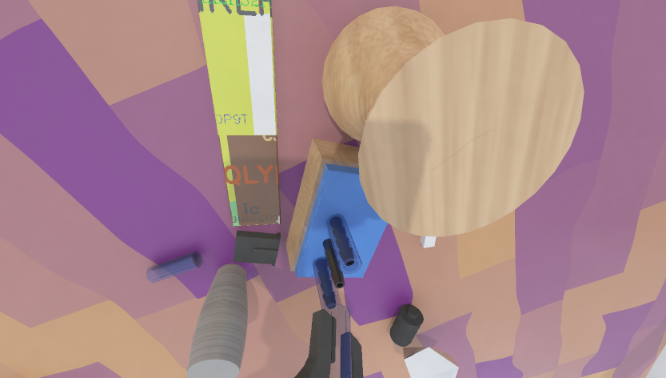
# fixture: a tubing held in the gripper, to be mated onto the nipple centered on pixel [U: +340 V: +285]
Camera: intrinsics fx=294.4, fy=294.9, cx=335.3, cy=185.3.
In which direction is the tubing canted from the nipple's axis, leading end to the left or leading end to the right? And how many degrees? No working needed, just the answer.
right, 13°
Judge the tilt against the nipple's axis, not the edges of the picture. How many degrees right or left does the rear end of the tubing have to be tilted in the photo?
13° right.
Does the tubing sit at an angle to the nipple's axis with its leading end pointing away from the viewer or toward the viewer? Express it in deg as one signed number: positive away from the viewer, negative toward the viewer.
5
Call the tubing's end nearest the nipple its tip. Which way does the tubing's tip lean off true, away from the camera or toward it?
Away
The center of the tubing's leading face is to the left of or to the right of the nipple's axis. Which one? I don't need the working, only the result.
left
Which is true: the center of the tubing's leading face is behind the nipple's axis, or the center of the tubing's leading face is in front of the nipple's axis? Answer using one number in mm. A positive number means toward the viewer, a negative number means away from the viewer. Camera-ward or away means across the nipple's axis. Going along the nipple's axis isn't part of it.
-4.0
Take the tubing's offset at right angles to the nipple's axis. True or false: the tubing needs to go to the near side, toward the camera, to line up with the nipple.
True
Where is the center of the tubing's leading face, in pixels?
(338, 311)
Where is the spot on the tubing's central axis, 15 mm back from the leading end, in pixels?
(338, 345)
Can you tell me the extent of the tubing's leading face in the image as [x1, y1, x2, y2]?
[327, 303, 350, 318]
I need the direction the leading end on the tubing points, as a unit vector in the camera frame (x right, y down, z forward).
[0.02, -0.52, 0.85]
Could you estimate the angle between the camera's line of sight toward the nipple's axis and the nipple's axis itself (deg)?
54°
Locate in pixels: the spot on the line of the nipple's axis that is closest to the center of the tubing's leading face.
(345, 303)
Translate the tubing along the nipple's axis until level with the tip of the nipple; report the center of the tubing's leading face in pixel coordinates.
(334, 292)
